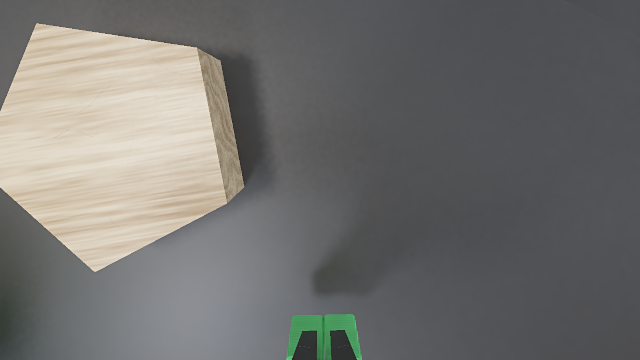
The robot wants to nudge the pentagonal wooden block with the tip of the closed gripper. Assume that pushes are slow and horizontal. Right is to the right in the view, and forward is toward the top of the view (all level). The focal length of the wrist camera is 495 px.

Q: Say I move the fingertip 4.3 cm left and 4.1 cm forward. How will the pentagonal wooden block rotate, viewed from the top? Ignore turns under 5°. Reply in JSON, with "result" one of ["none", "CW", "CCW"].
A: {"result": "none"}

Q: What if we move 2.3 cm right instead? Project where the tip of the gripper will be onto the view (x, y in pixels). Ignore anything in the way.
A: (401, 327)

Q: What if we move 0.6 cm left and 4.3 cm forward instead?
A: (302, 180)

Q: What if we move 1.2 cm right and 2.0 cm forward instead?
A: (365, 259)
